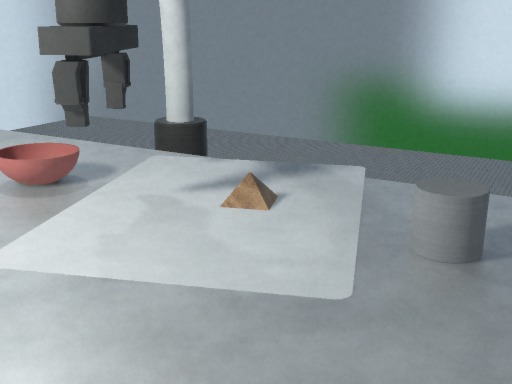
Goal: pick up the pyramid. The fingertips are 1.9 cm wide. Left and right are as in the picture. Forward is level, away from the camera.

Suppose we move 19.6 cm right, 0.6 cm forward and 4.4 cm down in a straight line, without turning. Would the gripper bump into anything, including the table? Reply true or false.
false
